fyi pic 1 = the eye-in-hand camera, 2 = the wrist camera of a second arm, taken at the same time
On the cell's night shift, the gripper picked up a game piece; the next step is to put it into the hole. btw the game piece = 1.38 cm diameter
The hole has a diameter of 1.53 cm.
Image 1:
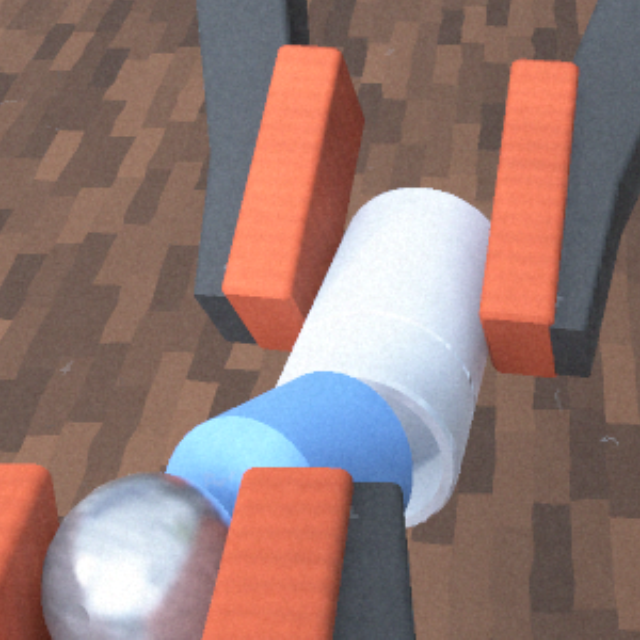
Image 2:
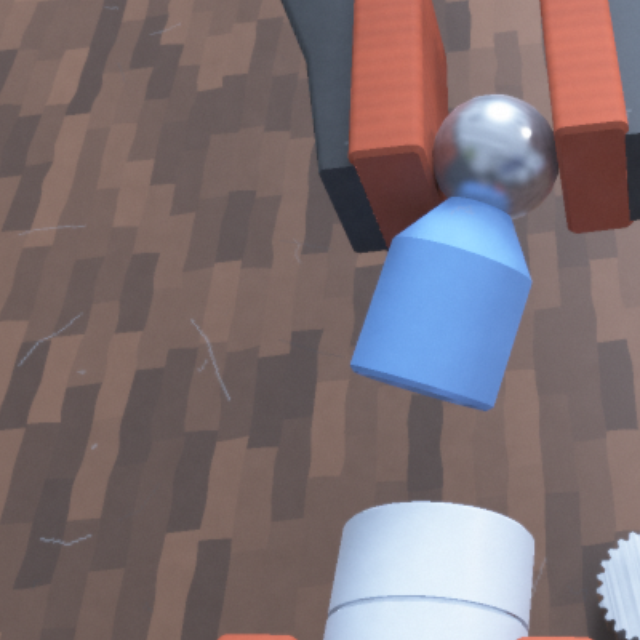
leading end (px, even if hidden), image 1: [337, 458]
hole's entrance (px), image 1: [357, 456]
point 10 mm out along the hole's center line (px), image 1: [327, 541]
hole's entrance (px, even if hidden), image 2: [440, 535]
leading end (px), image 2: [420, 391]
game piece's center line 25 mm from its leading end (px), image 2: [500, 147]
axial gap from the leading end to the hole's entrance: 11 mm
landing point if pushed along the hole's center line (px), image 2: [404, 498]
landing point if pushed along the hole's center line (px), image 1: [368, 372]

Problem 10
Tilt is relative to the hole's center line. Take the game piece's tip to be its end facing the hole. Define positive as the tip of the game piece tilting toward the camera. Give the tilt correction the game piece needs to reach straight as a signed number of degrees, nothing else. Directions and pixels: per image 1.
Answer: 16

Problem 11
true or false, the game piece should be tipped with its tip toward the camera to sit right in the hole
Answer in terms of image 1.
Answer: true

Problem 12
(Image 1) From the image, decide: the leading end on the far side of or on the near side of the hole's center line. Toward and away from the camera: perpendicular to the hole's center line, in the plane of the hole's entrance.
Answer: near side

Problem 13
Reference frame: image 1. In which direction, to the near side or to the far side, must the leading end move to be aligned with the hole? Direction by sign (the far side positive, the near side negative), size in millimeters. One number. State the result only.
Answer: 9

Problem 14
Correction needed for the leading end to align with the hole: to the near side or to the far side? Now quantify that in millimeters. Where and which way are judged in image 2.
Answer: far side, 9 mm

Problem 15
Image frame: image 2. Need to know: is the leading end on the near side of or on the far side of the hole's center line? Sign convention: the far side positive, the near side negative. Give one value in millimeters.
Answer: -9
